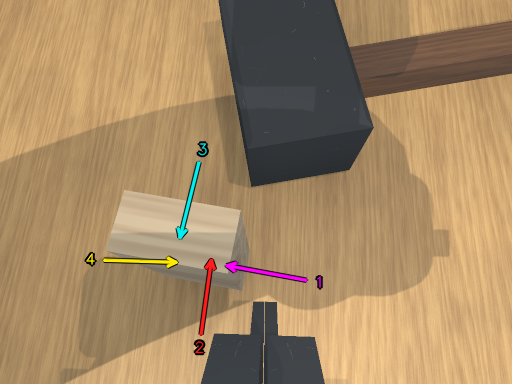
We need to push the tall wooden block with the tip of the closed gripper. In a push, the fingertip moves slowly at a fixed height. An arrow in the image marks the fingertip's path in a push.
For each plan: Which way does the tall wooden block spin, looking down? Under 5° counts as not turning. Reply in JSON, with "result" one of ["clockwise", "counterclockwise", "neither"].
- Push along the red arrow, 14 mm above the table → {"result": "counterclockwise"}
